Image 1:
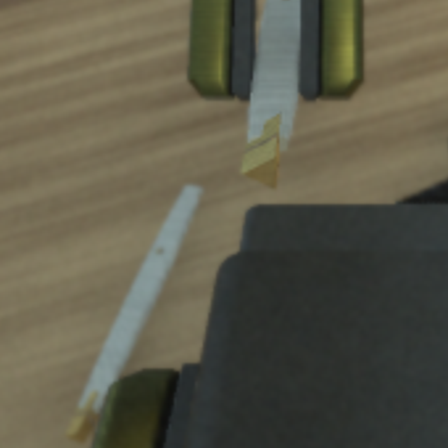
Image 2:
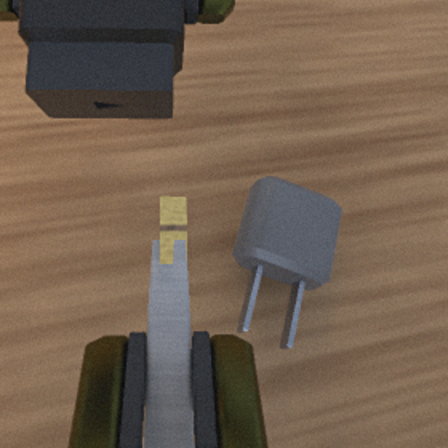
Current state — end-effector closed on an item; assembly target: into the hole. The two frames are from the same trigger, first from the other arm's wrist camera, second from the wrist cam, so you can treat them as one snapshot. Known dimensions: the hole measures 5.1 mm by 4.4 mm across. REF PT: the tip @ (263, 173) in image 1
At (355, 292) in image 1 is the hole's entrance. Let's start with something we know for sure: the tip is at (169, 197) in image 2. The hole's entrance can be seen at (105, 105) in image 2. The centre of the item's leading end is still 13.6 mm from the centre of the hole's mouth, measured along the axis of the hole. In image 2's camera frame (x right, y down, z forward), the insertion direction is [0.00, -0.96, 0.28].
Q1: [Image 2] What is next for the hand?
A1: Move the item 0.9 cm left and 0.4 cm to the far side. Then slide it straight in.
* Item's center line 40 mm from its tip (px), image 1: (285, 11)
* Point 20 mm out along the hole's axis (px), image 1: (355, 168)
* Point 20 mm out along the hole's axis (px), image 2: (100, 246)
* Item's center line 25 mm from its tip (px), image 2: (168, 399)
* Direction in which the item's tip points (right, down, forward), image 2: [-0.01, -0.96, 0.28]
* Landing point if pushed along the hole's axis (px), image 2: (170, 100)
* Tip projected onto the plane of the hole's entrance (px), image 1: (251, 259)
